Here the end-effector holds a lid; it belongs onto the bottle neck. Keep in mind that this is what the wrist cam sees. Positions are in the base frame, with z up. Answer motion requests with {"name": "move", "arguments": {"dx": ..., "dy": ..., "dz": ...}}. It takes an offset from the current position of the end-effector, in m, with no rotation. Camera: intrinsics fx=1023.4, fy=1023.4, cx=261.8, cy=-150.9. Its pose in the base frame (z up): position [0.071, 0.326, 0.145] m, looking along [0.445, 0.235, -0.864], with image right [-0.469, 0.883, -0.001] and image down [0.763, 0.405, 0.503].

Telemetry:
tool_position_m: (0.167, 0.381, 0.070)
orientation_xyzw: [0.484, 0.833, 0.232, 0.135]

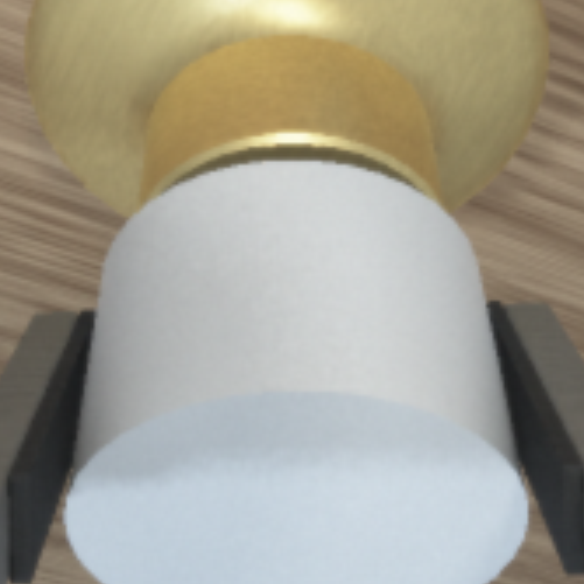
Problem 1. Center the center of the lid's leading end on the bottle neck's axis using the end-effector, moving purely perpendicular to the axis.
{"name": "move", "arguments": {"dx": 0.000, "dy": 0.000, "dz": 0.000}}
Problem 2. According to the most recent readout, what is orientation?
[0.484, 0.833, 0.232, 0.135]
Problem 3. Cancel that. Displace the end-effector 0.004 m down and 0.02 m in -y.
{"name": "move", "arguments": {"dx": 0.000, "dy": -0.020, "dz": -0.004}}
